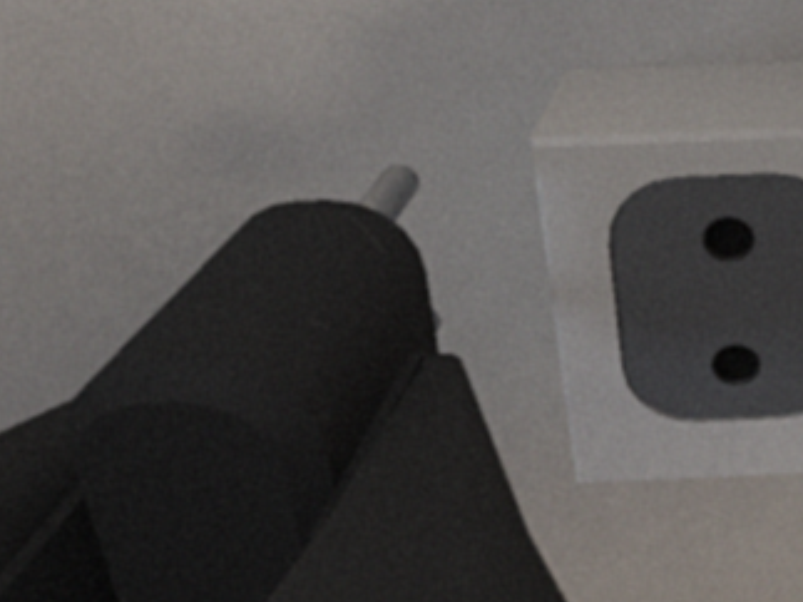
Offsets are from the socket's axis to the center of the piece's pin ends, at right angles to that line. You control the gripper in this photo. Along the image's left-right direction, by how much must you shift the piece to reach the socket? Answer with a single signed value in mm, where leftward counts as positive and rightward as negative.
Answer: -38.8 mm

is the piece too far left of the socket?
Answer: yes

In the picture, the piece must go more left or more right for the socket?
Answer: More right
